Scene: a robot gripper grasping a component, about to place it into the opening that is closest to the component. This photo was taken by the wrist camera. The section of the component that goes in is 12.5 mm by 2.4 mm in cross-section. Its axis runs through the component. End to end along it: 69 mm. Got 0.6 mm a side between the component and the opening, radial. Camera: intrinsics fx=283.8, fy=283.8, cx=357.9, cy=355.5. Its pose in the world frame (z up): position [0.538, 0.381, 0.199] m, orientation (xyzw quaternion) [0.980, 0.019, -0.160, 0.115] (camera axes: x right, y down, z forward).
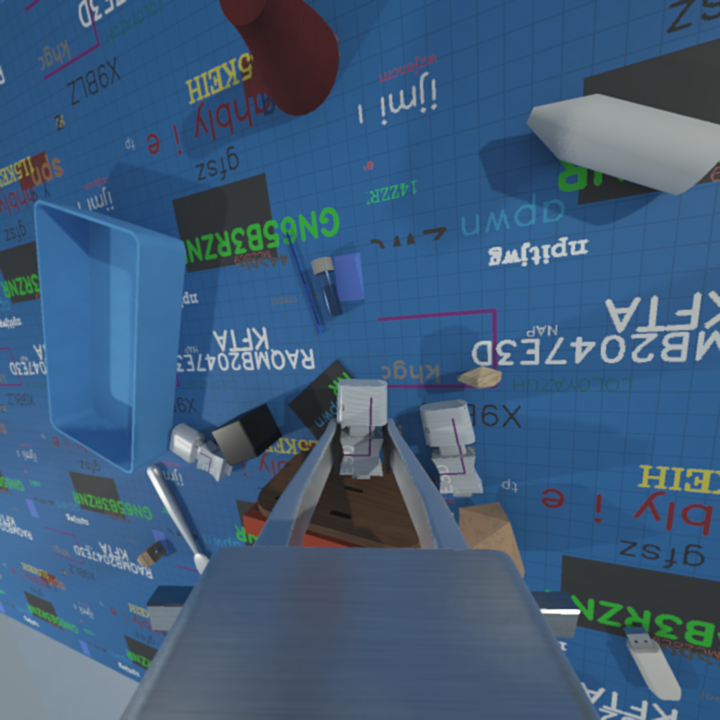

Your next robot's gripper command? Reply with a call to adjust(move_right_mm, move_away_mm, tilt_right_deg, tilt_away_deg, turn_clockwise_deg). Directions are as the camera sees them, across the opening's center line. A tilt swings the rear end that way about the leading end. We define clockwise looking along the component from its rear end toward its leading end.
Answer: adjust(-5.2, -2.9, -1, 0, 18)

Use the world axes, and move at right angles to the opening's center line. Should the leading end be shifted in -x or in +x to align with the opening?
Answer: -x

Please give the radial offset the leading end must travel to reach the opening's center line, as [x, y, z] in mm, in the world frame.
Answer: [-4.0, 0.0, 4.4]

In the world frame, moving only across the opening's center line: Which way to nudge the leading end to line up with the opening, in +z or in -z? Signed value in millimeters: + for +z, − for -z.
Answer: 4.4

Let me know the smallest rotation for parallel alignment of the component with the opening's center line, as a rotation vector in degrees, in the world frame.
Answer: [0, 0, 1]

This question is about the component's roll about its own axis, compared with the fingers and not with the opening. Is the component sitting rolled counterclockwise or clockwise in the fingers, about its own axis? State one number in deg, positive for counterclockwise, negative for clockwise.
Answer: 0
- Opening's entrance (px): [353, 489]
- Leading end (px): [361, 477]
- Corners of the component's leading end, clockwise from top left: [352, 476], [369, 476], [369, 478], [352, 478]
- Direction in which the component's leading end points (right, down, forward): [-0.01, 0.97, 0.23]
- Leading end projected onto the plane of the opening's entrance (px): [360, 486]
